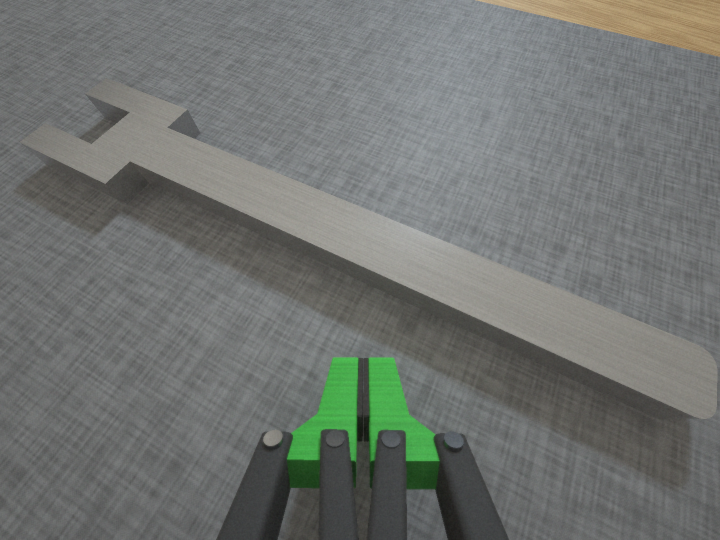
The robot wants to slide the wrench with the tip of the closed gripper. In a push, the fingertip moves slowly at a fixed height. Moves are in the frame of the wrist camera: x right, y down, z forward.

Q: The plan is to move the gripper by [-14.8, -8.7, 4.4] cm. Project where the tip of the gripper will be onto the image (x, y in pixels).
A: [61, 165]

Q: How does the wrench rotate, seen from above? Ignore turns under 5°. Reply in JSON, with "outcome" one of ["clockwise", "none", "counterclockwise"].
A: {"outcome": "none"}
